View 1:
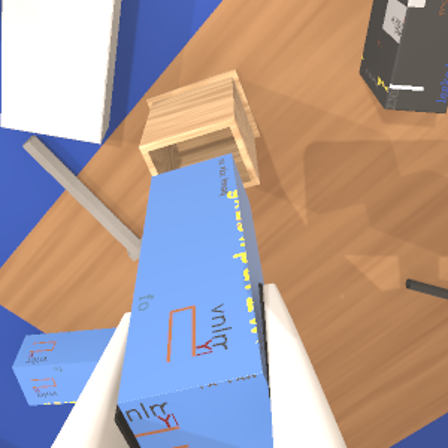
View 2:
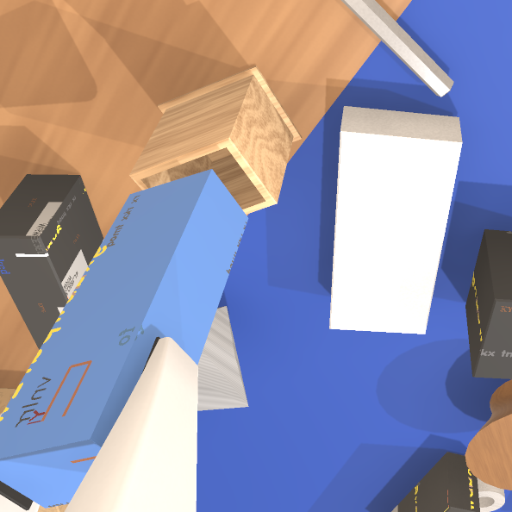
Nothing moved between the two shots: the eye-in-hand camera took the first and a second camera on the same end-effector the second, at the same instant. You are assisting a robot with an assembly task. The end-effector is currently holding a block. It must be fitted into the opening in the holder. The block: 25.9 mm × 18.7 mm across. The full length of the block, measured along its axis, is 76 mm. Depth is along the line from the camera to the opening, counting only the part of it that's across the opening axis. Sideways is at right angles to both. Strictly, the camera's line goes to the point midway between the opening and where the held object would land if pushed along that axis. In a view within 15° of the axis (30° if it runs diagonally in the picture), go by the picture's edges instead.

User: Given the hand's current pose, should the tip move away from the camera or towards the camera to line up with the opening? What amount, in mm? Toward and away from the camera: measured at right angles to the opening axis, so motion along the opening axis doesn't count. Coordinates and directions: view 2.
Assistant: 1.7 mm away

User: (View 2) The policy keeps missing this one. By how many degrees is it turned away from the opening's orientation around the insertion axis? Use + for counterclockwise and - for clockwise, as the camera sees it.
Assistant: -2°

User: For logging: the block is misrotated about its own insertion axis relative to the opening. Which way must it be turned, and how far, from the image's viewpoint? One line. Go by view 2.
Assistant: counterclockwise 2 degrees

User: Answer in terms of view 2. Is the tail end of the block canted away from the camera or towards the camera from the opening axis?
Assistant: Away

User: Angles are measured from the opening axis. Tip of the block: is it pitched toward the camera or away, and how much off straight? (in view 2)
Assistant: Toward, 3°

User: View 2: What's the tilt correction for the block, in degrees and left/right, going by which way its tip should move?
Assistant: 2° left

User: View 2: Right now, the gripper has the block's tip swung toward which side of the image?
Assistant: Right
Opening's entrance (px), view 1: [199, 166]
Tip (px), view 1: [200, 189]
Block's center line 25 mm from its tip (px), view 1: [202, 240]
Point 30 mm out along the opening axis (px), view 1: [195, 222]
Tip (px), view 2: [190, 206]
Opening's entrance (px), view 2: [204, 190]
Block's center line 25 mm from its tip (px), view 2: [159, 272]
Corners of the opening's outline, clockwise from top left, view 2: [140, 179], [226, 147], [266, 201], [184, 229]
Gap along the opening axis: 10.1 mm
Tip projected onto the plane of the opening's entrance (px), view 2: [199, 184]
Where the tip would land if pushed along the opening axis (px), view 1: [202, 172]

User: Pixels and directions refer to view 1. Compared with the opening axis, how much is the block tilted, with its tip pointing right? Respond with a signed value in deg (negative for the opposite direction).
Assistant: -3

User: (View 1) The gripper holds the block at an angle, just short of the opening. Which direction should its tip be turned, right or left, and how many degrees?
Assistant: Right, 3 degrees

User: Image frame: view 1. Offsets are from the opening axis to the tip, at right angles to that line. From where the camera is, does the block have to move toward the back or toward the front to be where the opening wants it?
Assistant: front

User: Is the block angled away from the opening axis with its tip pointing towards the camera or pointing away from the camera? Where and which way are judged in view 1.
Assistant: Away

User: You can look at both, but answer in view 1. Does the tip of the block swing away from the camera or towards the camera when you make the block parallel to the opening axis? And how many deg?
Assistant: 2° towards
